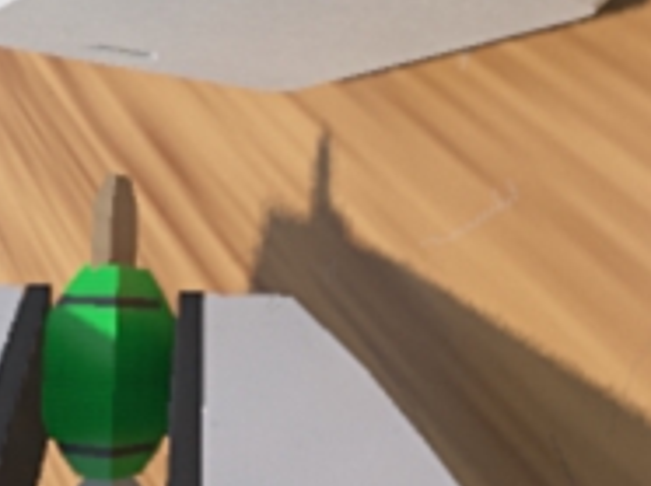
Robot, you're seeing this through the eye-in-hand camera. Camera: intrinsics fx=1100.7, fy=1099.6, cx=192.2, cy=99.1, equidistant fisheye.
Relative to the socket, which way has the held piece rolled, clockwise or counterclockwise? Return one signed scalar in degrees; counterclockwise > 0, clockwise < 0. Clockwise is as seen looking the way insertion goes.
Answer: -30.3
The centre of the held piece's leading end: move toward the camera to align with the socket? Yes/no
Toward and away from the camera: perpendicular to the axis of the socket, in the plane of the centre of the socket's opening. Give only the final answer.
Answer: yes
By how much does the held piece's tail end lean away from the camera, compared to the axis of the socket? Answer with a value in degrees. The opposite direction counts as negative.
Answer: 0.0
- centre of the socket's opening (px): [121, 52]
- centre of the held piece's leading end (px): [120, 175]
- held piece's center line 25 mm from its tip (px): [109, 468]
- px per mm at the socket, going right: 12.0
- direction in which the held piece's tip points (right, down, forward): [0.03, -0.98, 0.20]
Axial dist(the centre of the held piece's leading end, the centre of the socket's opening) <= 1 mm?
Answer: no
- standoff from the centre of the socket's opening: 10 mm
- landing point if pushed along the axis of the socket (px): [125, 63]
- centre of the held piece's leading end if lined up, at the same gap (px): [115, 168]
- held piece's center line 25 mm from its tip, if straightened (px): [109, 468]
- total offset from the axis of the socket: 4 mm
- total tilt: 0.0°
